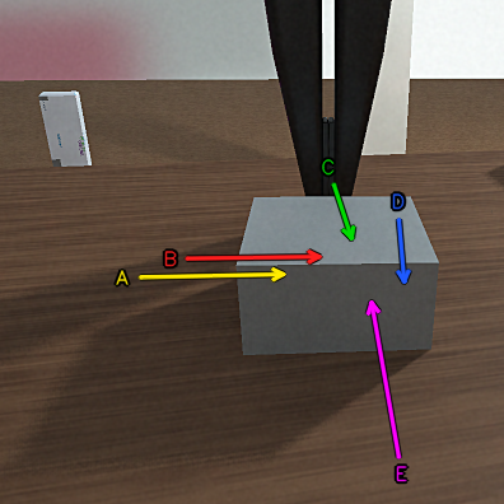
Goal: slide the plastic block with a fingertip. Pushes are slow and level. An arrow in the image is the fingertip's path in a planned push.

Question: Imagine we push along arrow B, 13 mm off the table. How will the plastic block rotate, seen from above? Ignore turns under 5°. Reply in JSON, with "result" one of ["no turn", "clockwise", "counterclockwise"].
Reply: {"result": "clockwise"}
